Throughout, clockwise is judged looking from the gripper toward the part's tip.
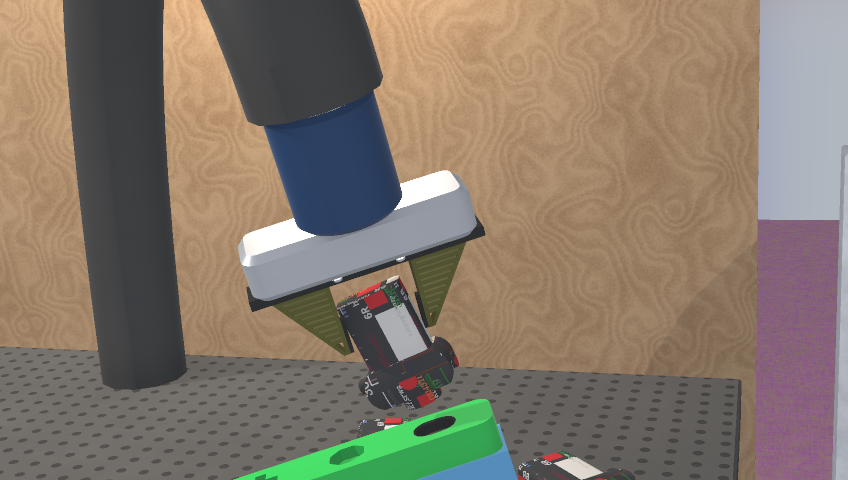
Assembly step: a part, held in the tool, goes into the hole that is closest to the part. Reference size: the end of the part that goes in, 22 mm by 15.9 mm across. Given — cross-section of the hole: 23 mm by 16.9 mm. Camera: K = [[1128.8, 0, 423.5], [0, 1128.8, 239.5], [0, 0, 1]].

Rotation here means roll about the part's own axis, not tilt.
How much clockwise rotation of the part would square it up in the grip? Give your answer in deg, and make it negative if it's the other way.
-16
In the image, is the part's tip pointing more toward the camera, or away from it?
Away
